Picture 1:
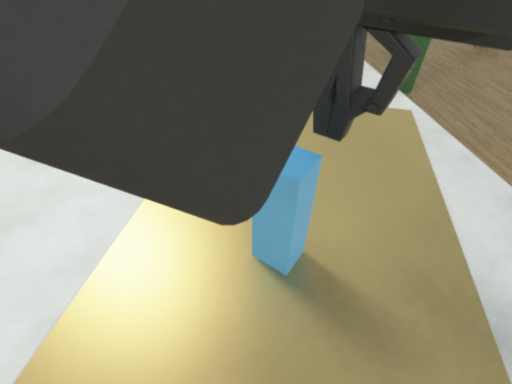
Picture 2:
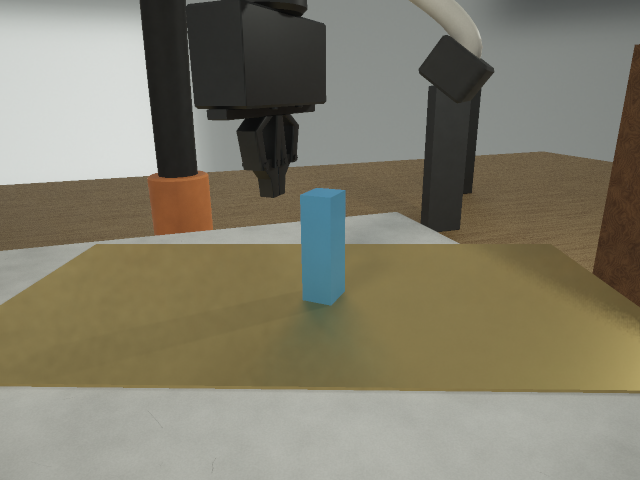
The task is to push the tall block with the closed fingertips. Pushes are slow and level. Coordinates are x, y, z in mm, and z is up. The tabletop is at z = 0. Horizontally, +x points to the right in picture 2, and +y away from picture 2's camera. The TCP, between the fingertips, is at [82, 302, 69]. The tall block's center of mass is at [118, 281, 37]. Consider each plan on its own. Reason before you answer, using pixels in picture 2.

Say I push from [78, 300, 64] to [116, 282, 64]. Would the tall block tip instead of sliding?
Center of mass: [323, 246]
Path: [266, 203] to [320, 208]
The push is 64 mm up, and the edge of the base is 11 mm past the center of mass.
Tipping takes table friction over about 0.2, and most tables have more.
Answer: Yes.

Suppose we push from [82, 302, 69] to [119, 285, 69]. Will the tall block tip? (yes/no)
Center of mass: [323, 246]
Path: [272, 194] to [324, 199]
The push is 69 mm up, and the edge of the base is 11 mm past the center of mass.
Tipping takes table friction over about 0.2, and most tables have more.
Answer: yes
